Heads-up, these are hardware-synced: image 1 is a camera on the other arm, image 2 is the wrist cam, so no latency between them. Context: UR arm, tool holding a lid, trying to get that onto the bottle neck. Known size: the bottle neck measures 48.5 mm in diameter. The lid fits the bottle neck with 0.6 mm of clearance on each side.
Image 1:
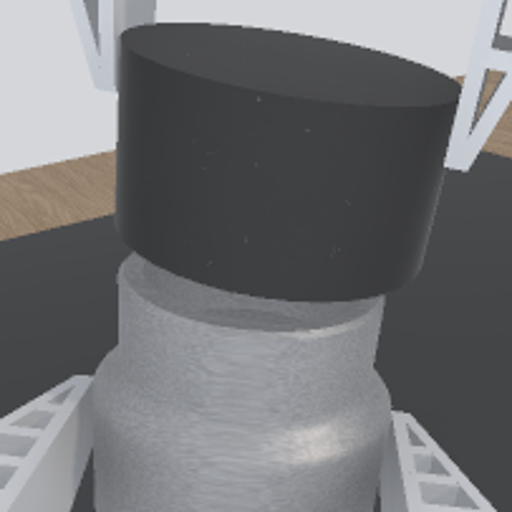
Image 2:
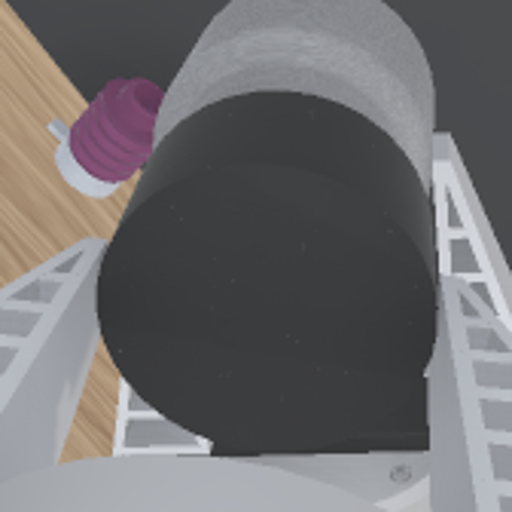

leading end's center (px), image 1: [270, 236]
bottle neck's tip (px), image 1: [253, 275]
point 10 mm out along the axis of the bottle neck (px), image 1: [258, 220]
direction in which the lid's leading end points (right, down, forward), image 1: [-0.14, 0.81, 0.57]
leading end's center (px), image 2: [281, 232]
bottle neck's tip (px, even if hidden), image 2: [275, 219]
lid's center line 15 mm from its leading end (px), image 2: [273, 275]
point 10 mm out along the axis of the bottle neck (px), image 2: [267, 245]
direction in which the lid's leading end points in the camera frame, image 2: [0.07, -0.55, 0.83]
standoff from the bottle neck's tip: 7.2 mm
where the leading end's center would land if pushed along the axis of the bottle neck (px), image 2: [286, 214]
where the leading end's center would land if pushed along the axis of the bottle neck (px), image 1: [266, 274]

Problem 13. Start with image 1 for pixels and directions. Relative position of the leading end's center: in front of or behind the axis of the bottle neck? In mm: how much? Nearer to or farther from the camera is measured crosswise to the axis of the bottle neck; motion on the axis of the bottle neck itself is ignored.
behind, 0.9 mm

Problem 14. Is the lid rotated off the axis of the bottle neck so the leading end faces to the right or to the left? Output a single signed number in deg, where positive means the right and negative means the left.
-2.5

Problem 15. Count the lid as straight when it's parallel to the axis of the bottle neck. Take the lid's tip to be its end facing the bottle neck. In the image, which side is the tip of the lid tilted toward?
Left

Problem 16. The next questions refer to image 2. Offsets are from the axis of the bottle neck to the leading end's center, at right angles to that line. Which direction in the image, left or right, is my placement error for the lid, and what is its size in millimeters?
Right, 1.8 mm
